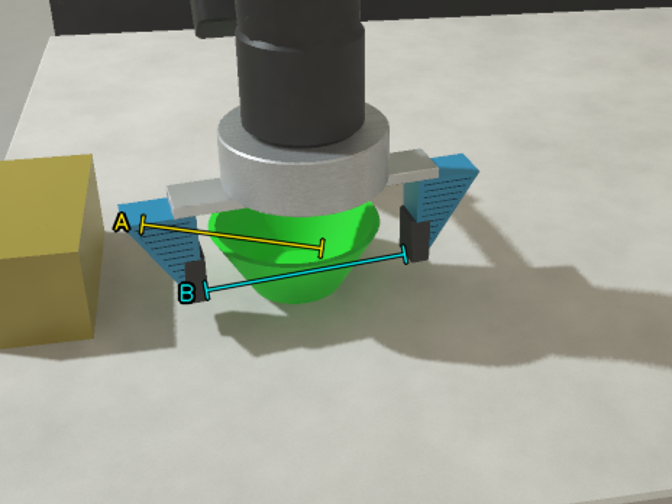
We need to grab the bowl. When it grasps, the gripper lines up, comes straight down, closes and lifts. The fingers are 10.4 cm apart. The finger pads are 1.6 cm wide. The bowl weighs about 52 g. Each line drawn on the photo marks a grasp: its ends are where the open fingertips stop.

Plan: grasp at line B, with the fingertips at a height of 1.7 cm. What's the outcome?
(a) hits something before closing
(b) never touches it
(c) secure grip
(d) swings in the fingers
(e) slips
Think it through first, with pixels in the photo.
Open fingertips: [206, 290] and [404, 254]
Way in: clear.
The fingers overlap it by 1.8 cm from their tips.
Width at the pads: 8.2 cm
Once gripped, the pads press on it about 10° from head-on.
Weight: about 52 g
Center of mass: [295, 252], 2.2 cm horizontally from the middle of where it's gripped
The pads can hold that.
Answer: c
